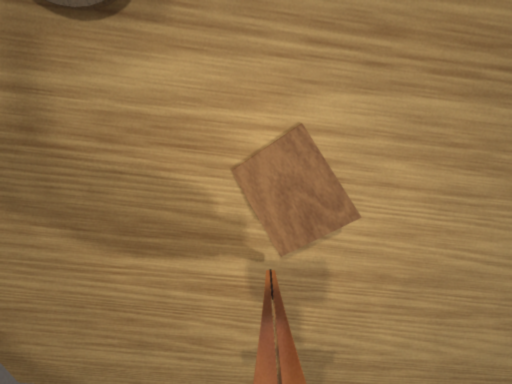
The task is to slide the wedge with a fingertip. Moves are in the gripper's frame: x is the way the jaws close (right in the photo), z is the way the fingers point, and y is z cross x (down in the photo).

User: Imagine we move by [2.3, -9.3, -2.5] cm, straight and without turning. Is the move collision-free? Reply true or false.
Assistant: false
